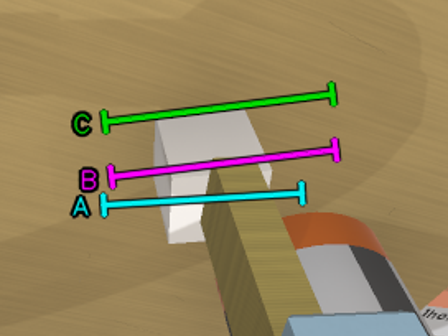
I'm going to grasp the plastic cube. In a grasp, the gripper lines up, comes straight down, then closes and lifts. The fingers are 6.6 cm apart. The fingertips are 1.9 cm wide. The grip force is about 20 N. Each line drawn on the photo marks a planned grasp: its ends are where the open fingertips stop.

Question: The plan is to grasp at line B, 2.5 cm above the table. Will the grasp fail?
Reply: No
